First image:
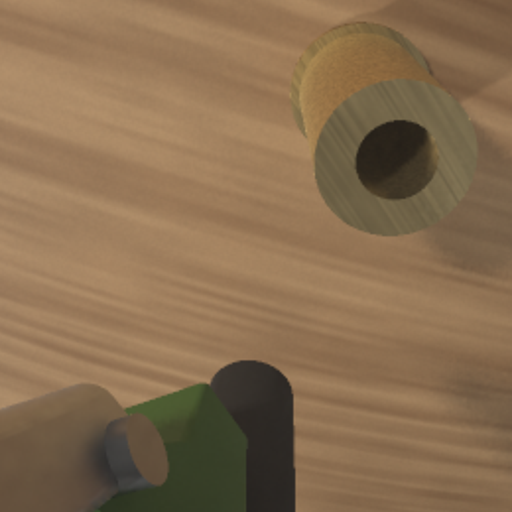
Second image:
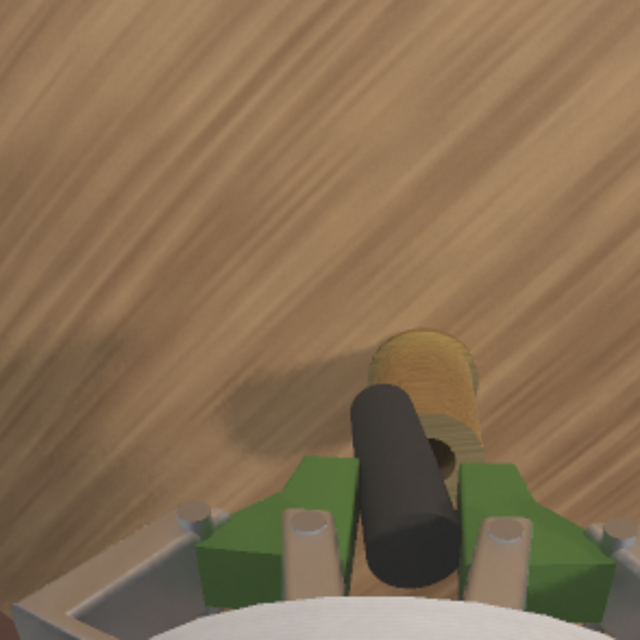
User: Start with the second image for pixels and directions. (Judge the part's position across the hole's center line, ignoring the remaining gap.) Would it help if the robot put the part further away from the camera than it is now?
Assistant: Yes
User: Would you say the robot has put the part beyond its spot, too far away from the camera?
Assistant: No
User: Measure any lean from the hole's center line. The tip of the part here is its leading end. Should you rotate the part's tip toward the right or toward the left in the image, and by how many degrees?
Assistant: Toward the right, 8.4°
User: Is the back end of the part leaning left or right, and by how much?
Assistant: Right, 8.4°
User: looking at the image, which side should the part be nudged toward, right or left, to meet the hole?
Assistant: right
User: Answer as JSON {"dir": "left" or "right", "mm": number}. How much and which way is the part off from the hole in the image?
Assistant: {"dir": "left", "mm": 9.0}
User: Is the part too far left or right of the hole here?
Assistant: left
